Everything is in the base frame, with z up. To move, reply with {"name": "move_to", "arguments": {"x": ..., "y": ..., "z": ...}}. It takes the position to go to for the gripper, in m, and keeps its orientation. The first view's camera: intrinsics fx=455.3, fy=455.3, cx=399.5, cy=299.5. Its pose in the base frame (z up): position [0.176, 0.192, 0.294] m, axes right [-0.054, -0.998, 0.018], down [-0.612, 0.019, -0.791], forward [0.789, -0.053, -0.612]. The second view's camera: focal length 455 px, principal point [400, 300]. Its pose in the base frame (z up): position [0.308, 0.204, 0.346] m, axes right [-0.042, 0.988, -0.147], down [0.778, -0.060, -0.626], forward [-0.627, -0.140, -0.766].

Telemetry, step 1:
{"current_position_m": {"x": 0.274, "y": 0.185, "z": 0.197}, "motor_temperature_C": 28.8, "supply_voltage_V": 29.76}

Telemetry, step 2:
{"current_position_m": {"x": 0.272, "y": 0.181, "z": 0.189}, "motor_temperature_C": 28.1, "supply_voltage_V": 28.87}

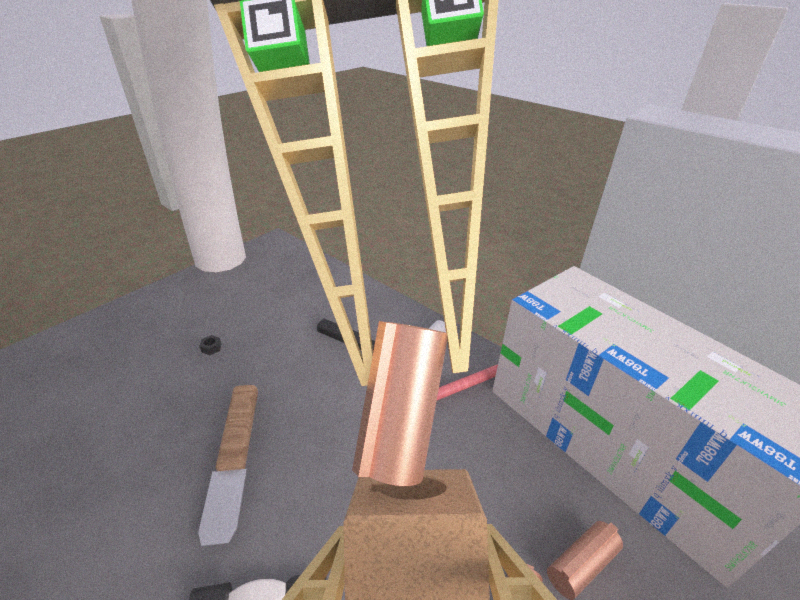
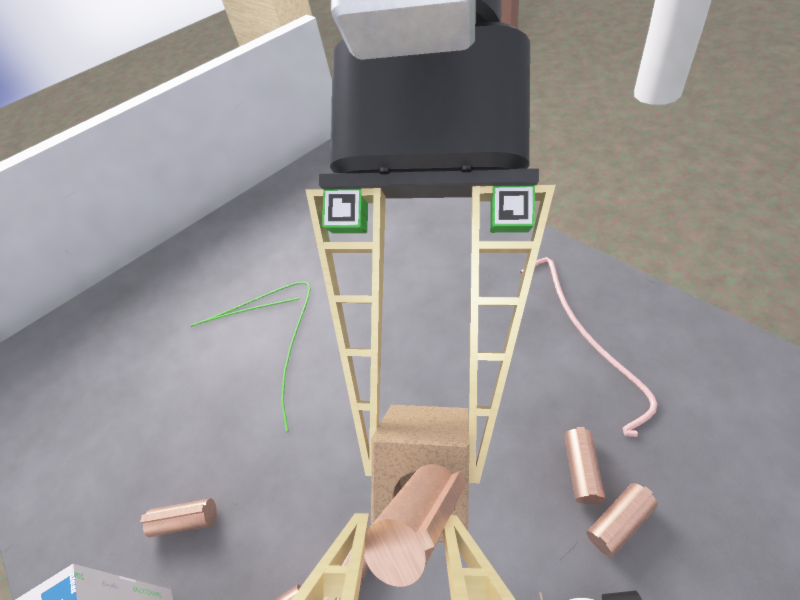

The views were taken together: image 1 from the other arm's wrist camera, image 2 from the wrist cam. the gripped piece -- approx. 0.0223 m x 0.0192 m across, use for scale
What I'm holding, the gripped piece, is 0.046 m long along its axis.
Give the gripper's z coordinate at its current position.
0.189
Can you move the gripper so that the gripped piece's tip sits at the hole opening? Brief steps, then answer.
Now at {"x": 0.272, "y": 0.181, "z": 0.189}
Move by {"x": 0.001, "y": -0.007, "z": -0.010}
x: 0.272 + 0.001 = 0.273
y: 0.181 - 0.007 = 0.174
z: 0.189 - 0.010 = 0.179
=> {"name": "move_to", "arguments": {"x": 0.273, "y": 0.174, "z": 0.179}}
